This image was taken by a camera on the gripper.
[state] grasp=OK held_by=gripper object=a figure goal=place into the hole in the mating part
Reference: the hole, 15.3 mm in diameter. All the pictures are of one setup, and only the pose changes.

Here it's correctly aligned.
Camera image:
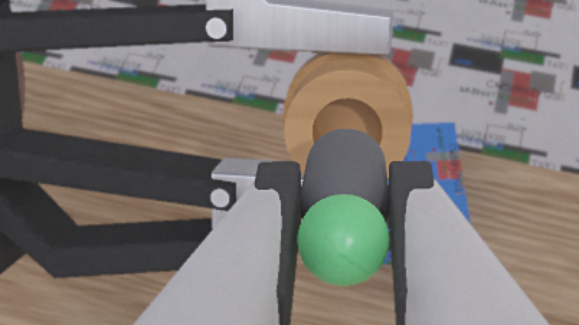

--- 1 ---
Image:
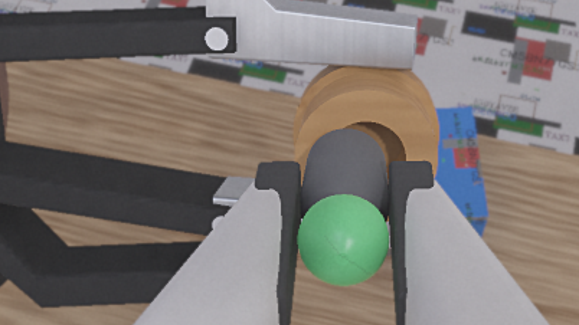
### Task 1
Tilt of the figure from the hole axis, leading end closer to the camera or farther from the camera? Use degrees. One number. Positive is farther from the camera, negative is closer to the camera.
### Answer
3
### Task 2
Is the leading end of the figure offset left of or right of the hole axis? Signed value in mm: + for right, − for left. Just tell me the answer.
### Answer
-3.7
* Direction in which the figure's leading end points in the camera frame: [0.01, -0.30, 0.95]

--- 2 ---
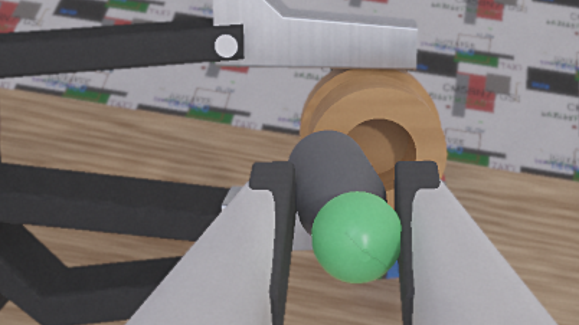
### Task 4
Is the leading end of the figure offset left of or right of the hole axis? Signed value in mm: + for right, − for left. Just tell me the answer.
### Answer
-10.2
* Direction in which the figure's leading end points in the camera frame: [-0.15, -0.28, 0.95]

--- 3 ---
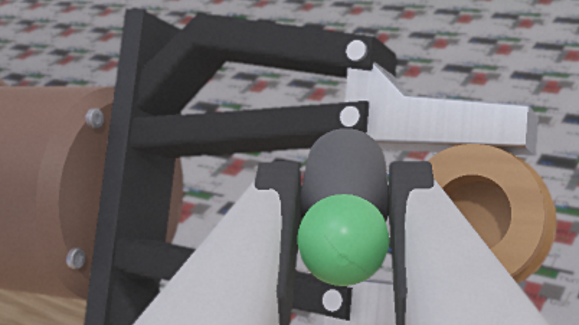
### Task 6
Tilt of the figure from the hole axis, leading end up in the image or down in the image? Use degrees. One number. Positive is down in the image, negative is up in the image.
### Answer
-26
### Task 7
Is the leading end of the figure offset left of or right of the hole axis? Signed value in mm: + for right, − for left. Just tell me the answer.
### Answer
-21.7
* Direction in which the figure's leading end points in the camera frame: [0.01, -0.30, 0.95]

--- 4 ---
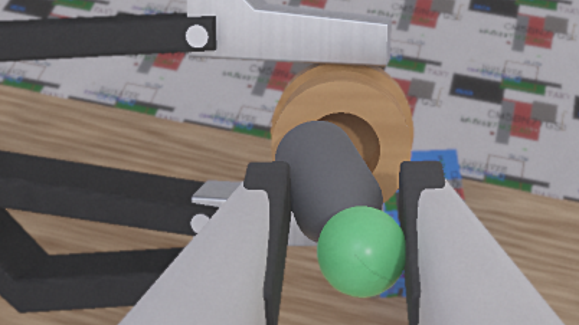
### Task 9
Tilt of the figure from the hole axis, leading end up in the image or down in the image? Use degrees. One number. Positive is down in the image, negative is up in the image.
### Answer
-9
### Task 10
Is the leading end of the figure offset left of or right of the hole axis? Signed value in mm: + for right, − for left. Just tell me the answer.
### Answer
-5.0
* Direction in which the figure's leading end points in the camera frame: [-0.24, -0.41, 0.88]

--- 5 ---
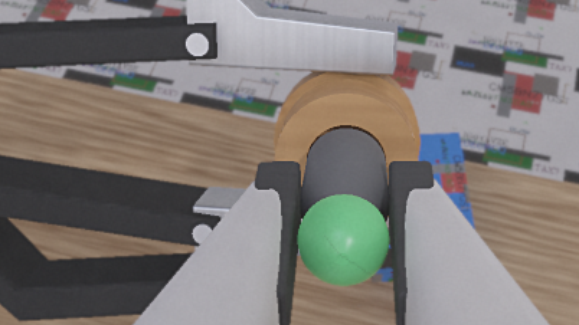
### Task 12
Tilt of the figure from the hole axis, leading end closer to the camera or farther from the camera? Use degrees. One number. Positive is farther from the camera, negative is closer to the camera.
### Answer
0
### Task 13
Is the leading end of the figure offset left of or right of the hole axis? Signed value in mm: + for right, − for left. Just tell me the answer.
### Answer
0.0
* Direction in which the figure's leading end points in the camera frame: [0.01, -0.30, 0.95]

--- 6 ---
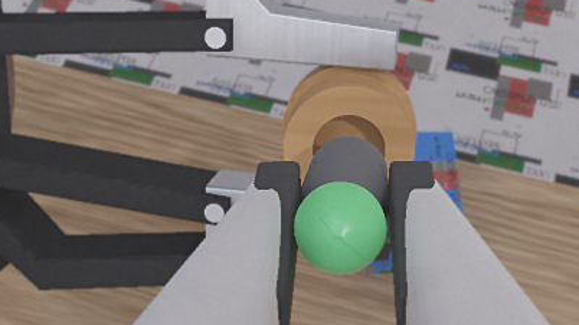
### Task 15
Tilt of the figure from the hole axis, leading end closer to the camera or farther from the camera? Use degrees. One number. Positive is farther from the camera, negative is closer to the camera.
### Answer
6
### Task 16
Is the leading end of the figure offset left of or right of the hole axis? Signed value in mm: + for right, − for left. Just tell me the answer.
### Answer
0.0
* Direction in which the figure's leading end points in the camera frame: [0.04, -0.20, 0.98]

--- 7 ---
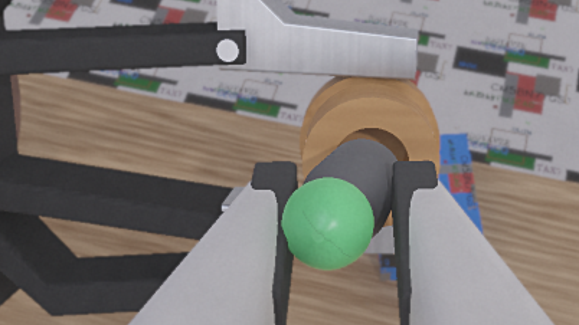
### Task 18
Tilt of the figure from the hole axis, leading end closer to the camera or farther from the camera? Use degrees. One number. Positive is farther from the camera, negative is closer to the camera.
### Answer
8
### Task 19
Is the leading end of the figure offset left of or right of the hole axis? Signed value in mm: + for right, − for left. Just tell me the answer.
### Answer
-1.7
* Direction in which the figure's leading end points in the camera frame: [0.17, -0.17, 0.97]
